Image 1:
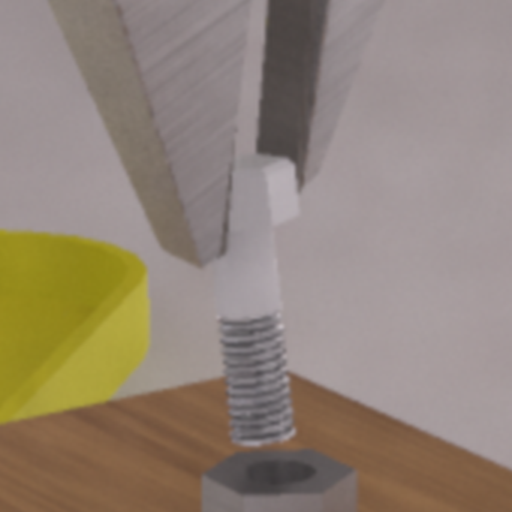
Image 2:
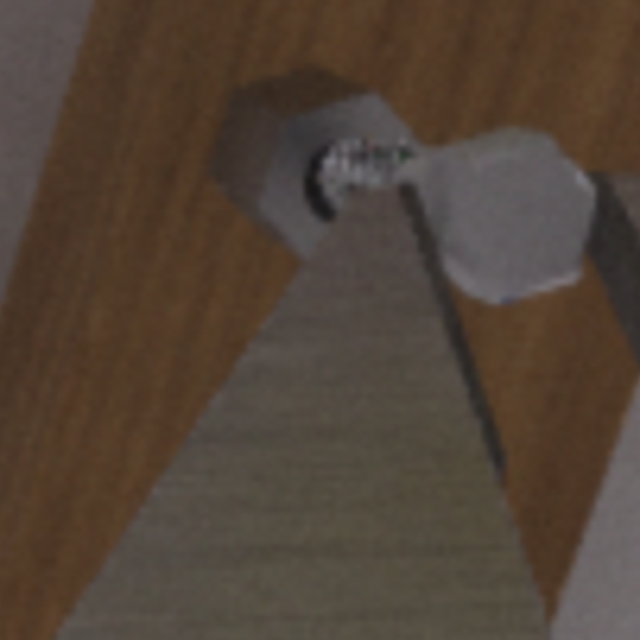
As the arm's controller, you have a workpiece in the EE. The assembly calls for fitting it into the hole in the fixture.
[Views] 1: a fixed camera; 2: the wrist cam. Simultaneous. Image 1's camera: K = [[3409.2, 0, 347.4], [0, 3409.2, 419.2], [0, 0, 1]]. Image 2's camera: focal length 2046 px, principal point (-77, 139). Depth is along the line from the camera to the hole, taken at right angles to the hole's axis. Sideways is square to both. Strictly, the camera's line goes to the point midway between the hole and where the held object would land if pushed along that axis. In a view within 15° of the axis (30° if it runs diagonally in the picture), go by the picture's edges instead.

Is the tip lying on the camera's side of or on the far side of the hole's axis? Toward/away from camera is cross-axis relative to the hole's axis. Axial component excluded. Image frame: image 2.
camera's side

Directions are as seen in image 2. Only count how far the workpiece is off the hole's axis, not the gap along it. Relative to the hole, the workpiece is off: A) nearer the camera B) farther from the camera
A

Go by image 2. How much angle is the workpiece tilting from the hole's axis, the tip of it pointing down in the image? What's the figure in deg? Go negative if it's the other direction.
6

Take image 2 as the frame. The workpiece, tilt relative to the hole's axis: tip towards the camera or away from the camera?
away

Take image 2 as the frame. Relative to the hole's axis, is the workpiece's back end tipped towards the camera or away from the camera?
towards
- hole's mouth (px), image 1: (278, 472)
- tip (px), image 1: (263, 437)
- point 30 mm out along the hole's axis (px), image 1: (275, 148)
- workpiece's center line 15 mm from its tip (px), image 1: (245, 274)
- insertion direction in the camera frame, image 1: [0.00, 0.95, 0.32]
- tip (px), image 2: (357, 175)
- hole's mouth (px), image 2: (346, 182)
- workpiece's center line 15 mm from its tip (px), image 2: (451, 200)
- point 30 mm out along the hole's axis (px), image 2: (547, 299)
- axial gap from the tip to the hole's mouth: 3.2 mm
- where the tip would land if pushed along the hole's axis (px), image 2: (339, 165)
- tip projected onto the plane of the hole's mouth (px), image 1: (263, 470)

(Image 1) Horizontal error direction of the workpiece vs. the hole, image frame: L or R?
L

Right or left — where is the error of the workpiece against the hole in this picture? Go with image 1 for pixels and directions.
Left
